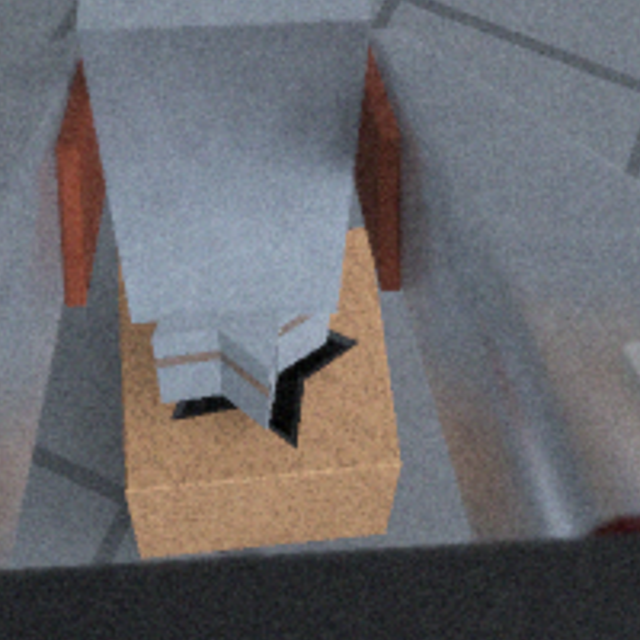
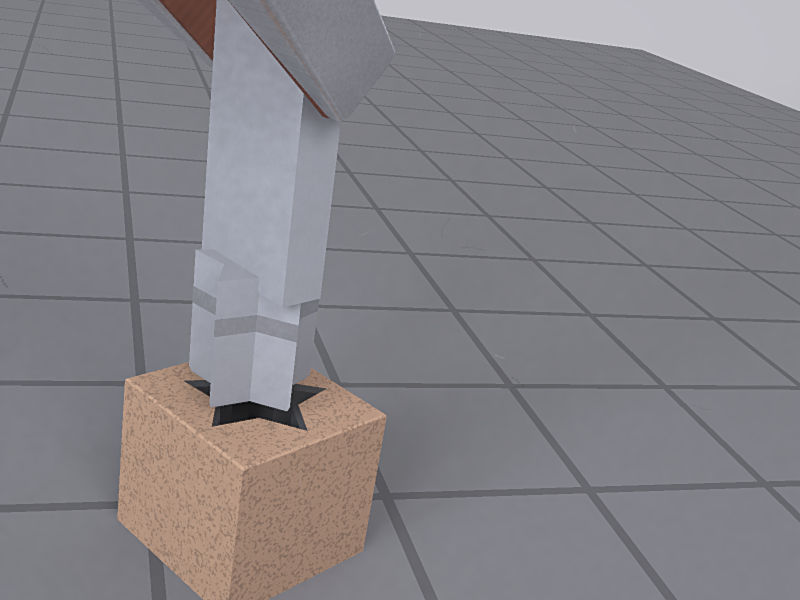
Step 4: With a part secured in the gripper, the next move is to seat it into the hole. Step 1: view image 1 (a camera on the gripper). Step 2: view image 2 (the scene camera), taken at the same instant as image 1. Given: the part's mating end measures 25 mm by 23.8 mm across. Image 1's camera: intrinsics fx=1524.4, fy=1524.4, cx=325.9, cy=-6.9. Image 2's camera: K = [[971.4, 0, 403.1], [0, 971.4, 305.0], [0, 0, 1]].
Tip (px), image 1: [235, 349]
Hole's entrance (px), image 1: [253, 351]
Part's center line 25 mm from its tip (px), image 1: [233, 282]
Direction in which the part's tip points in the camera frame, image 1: [-0.04, 0.55, 0.84]
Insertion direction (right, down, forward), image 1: [-0.04, 0.57, 0.82]
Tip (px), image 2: [249, 383]
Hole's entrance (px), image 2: [257, 396]
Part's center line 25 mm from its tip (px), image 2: [259, 271]
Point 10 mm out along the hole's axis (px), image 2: [262, 352]
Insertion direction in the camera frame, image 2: [-0.16, 0.91, 0.39]
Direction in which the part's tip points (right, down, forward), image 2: [-0.14, 0.90, 0.40]
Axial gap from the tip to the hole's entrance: 1.7 mm
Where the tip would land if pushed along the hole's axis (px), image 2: [248, 390]
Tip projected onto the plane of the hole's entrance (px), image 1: [235, 353]
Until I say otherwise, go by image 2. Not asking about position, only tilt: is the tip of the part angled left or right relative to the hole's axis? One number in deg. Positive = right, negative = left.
1
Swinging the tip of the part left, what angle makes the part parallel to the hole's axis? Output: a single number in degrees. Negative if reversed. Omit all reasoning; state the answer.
1
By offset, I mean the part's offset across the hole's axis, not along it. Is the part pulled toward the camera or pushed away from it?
pushed
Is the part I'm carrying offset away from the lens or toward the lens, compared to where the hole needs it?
It's offset away from the lens.
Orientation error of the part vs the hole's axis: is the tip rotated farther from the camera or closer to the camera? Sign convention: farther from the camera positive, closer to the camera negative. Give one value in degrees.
1
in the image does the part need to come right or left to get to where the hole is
right
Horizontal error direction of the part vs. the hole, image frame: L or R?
L
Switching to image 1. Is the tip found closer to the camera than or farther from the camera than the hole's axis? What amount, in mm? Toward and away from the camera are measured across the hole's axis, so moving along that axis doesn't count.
0.2 mm closer
